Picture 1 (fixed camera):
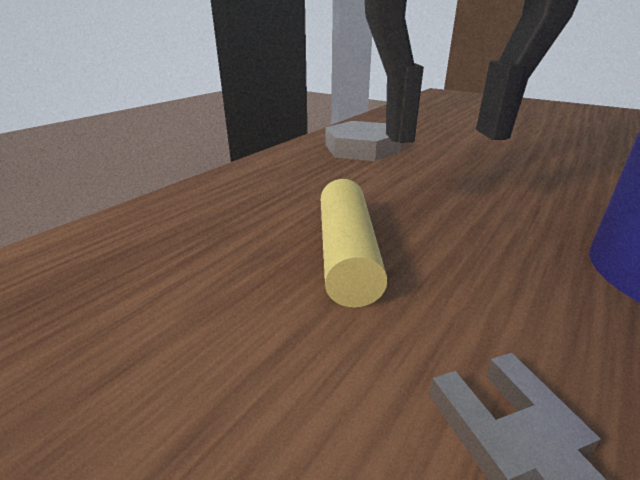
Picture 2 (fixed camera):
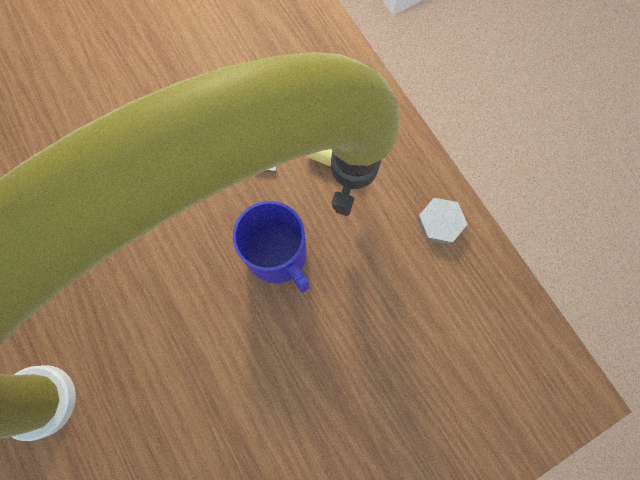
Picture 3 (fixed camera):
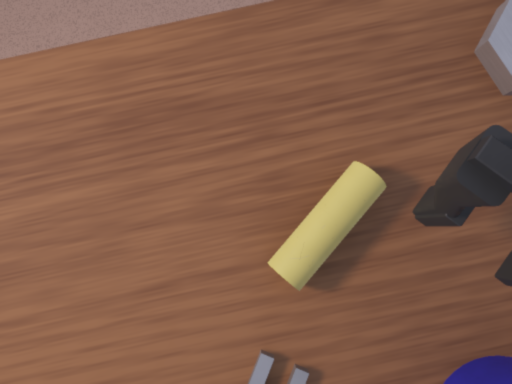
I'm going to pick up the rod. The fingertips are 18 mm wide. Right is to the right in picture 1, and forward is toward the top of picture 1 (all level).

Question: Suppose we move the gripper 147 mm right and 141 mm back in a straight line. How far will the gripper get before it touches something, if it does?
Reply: About 42 mm
